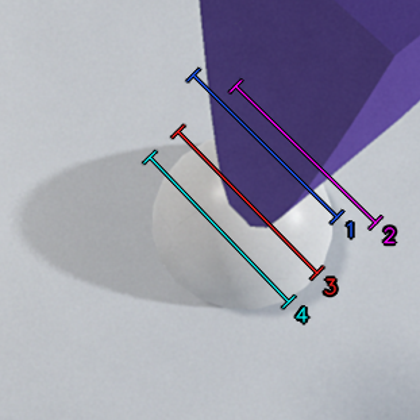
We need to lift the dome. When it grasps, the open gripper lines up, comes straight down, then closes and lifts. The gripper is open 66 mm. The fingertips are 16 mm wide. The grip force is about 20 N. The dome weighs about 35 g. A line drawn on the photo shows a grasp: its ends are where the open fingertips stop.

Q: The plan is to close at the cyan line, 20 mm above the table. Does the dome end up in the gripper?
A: No.
